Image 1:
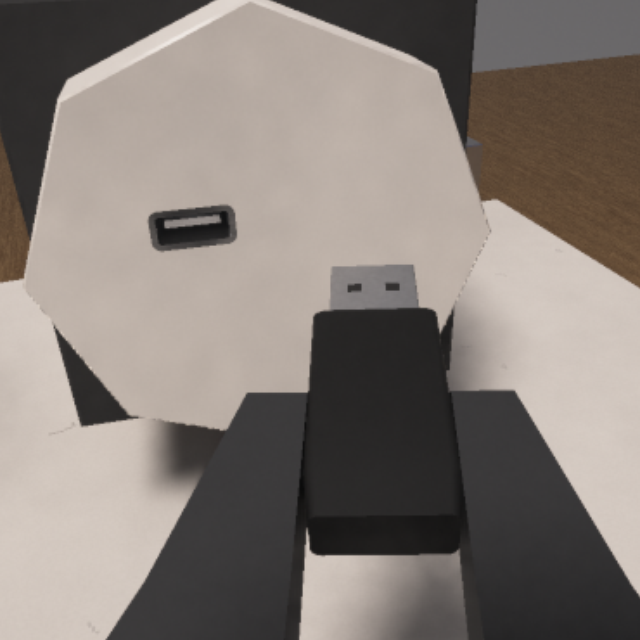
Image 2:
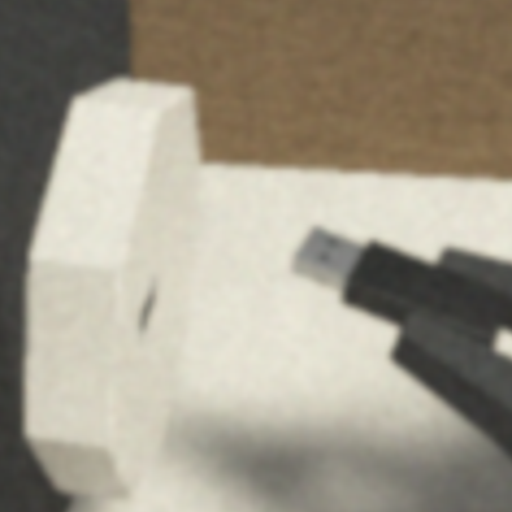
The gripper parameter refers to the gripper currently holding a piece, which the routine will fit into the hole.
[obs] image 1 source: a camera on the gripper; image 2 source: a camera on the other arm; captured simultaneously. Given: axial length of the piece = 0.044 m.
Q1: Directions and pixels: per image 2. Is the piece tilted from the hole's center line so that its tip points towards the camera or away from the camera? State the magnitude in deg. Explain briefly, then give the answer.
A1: If it were straight, the piece would be seen about 87° from end-on
It's seen about 81° from end-on
Its rear end leans 87 - 81 = 6° towards the camera, so its tip points away from the camera
Final answer: away, 6 degrees
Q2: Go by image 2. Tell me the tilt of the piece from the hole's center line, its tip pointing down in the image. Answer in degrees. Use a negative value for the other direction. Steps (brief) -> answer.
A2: Tip at x=301, y=247
30 mm back along its center line: x=435, y=303
If it were straight, that would be at x=445, y=266
The difference has a component of 37.6 px down in the image
At about 4.91 px/mm, that's 37.6 / 4.91 = 7.7 mm
Its rear end leans asin(7.7 / 30) = 15° that way, so its tip points up in the image
Final answer: -15
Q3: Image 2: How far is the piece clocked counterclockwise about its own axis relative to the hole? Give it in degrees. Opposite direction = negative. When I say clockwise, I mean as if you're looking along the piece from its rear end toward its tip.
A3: +2
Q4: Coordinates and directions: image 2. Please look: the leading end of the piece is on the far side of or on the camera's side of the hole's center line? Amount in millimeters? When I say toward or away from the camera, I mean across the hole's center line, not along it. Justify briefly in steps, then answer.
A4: Image 2: tip at x=301, y=247, hole at x=147, y=307
Image 1: tip at x=372, y=277, hole at x=193, y=228
Let g be the gap along the axis, d the offset away from image 2's camera, and s the offset downward in image 2
s ≈ -16.0 mm
In image 2 it looks 29.8 mm out along the axis: 0.98 g + 0.18 d + 0.01 s = 29.8
In image 1 it looks 24.7 mm across the axis (right is positive): 0.77 d - 0.64 s = 24.7
Solving: g = 27.1 mm, d = 18.8 mm
Final answer: far side, 18.8 mm
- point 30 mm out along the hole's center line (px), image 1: x=204, y=311
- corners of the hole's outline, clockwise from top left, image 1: x=154, y=218, x=228, y=210, x=231, y=237, x=158, y=245
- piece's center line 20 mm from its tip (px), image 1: x=376, y=369
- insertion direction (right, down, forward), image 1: [-0.22, -0.50, 0.84]
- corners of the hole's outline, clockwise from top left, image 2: x=154, y=277, x=155, y=296, x=140, y=338, x=139, y=318
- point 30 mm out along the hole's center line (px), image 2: x=301, y=328
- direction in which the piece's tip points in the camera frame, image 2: [-0.91, -0.39, 0.15]
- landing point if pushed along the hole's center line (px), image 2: x=174, y=230
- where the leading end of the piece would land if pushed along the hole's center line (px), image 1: x=332, y=211
